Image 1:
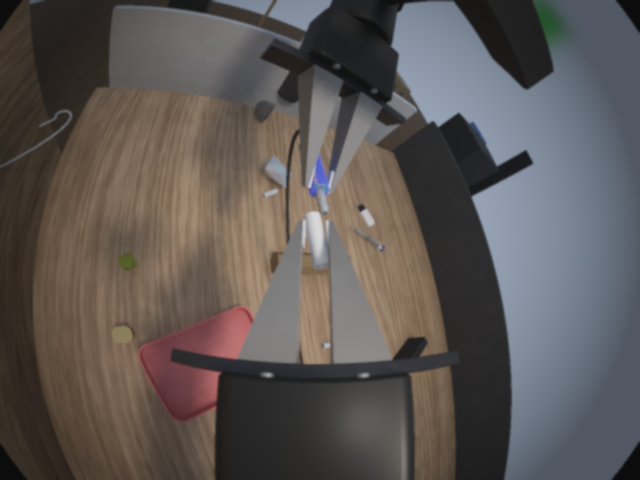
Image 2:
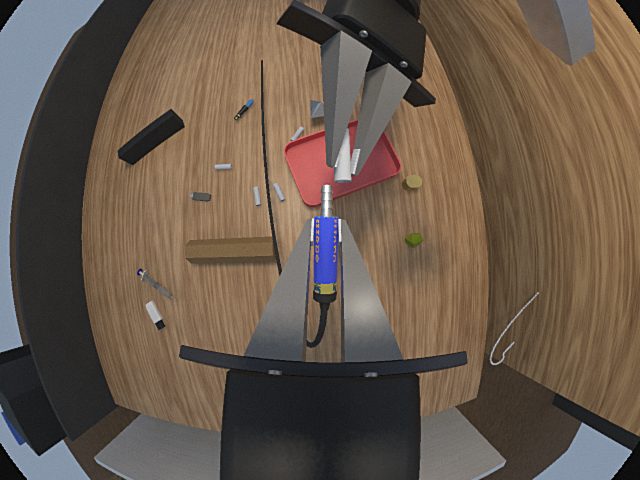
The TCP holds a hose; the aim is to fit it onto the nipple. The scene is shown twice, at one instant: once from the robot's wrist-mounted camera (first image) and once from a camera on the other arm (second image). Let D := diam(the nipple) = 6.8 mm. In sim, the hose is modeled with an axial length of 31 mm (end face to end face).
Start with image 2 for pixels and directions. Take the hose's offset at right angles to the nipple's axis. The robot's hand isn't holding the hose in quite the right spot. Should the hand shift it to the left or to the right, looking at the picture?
It should shift it to the left.
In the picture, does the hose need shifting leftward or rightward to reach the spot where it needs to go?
It needs shifting leftward.
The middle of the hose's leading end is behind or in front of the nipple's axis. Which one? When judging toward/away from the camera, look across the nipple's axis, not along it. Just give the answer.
behind
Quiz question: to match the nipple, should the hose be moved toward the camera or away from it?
Toward it
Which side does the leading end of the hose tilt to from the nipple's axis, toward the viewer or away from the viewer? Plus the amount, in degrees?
toward, 2°
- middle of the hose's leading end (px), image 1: x=311, y=215
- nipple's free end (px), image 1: x=324, y=213
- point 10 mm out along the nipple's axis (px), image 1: x=328, y=227
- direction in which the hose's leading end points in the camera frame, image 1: [-0.20, -0.89, 0.42]
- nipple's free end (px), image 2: x=326, y=185
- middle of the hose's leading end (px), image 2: x=342, y=181
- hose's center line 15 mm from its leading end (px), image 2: x=341, y=155
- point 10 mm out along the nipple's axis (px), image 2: x=326, y=167
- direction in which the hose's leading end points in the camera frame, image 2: [0.03, 1.00, 0.07]
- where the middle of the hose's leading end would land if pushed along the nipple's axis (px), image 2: x=342, y=186
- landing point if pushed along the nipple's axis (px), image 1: x=311, y=212
